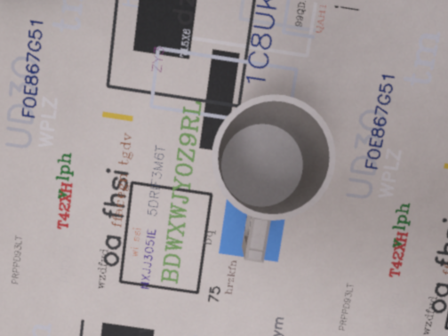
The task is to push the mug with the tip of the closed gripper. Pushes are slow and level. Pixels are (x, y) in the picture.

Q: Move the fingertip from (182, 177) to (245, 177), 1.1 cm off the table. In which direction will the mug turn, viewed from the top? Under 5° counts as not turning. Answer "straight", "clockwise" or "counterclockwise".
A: straight
